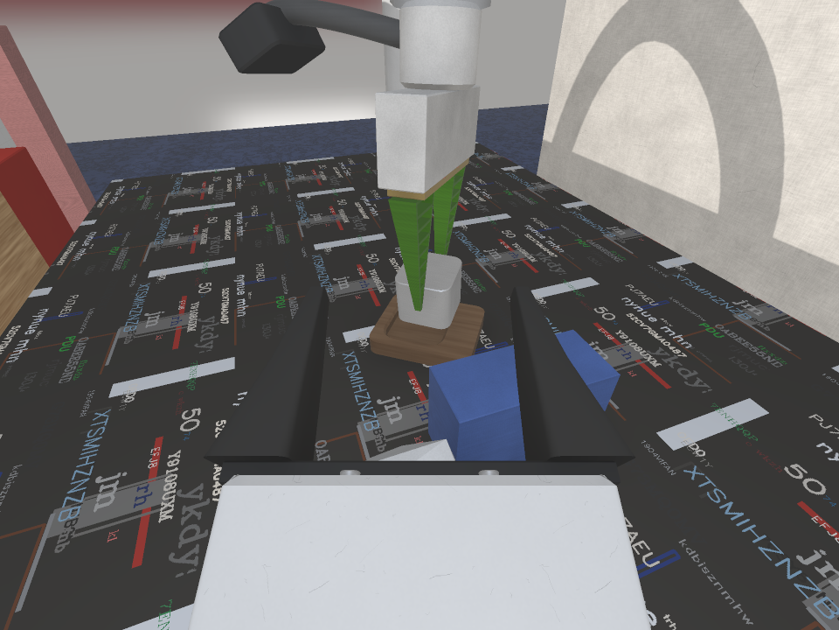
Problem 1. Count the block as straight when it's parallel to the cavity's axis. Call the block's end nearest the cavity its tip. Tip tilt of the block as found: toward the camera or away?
As found, the tip is tilted 7° away from the camera.
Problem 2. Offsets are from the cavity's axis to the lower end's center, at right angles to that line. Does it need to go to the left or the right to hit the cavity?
left
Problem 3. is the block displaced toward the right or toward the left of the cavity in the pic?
toward the right
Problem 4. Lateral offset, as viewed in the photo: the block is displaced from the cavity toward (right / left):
Right
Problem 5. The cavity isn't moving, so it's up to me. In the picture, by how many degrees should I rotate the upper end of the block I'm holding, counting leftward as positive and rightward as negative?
-2°
